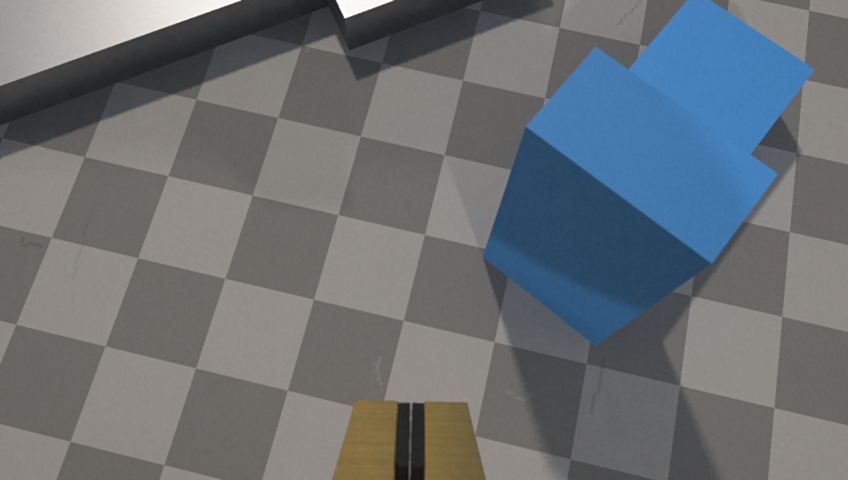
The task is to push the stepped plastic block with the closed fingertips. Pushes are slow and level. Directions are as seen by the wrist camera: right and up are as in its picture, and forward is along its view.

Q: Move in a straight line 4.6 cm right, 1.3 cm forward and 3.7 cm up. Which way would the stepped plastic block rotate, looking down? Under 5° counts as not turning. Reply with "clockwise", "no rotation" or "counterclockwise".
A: counterclockwise

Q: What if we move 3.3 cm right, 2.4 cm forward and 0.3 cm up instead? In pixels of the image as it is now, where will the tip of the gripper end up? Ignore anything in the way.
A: [590, 379]

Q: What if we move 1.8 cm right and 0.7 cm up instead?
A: [526, 385]

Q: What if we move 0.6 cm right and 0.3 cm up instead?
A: [451, 414]
